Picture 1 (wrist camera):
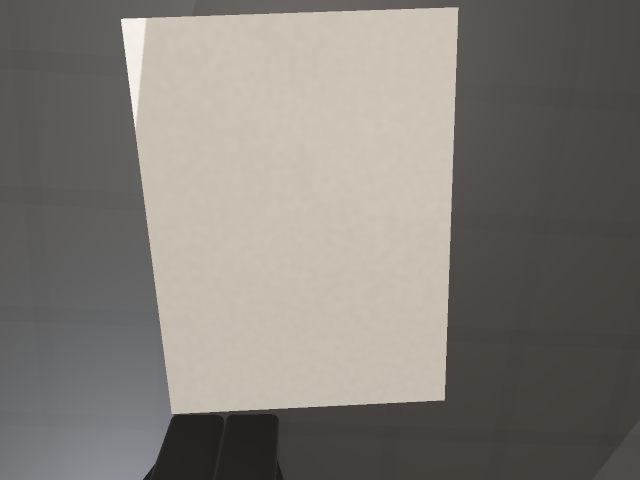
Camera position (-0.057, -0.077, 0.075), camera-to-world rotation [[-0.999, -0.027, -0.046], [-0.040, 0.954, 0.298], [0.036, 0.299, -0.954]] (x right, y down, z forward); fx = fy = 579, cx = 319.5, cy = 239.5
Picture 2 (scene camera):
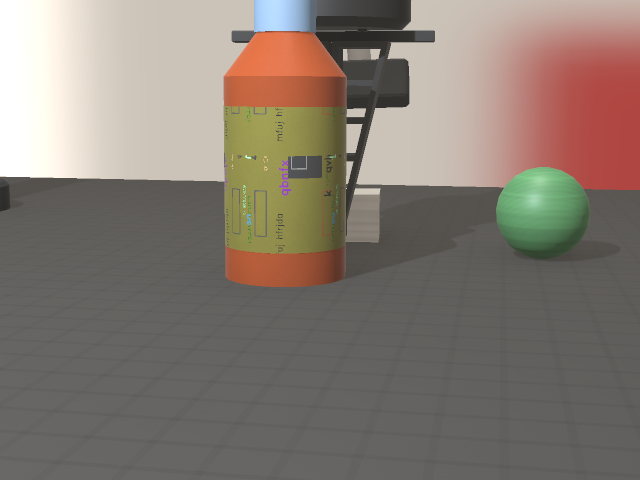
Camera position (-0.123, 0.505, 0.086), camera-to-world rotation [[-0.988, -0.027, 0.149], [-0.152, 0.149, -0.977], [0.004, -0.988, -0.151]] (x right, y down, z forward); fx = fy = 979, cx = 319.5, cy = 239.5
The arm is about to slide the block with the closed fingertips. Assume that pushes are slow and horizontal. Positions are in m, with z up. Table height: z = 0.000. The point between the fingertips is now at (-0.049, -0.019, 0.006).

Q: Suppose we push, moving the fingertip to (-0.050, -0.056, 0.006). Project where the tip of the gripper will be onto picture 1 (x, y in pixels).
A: (236, 228)

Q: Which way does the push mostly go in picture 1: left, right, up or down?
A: up

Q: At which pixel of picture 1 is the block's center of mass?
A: (300, 195)

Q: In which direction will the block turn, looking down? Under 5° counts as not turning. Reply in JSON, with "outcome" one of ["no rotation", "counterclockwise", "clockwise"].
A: {"outcome": "clockwise"}

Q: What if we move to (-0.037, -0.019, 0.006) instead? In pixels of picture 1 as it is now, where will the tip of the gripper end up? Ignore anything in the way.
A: (146, 473)
